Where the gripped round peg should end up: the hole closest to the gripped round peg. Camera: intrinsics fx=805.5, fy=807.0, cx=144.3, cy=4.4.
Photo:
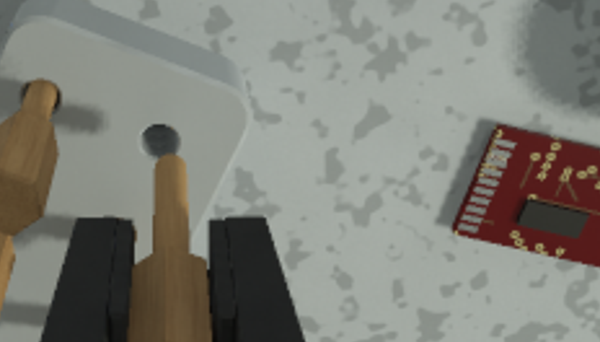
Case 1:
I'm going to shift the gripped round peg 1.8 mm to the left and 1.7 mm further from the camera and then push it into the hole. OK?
Yes. It's already straight, so go ahead.
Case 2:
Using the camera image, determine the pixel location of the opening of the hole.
(159, 142)
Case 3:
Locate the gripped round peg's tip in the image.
(170, 168)
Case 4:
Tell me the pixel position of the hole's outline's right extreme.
(178, 142)
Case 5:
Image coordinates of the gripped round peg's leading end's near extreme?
(170, 154)
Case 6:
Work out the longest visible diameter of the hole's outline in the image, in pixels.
38 px
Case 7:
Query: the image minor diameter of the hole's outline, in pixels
33 px
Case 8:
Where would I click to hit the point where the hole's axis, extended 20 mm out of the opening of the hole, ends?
(158, 210)
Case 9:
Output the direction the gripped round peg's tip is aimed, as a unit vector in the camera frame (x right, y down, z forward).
[0.03, -0.32, 0.95]
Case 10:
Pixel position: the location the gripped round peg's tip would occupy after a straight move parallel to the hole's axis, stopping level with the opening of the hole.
(170, 133)
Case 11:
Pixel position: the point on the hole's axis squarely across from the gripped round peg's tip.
(158, 178)
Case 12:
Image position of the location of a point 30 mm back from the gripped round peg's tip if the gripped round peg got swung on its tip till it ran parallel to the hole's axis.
(171, 302)
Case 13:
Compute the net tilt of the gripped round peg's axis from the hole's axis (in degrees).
1°
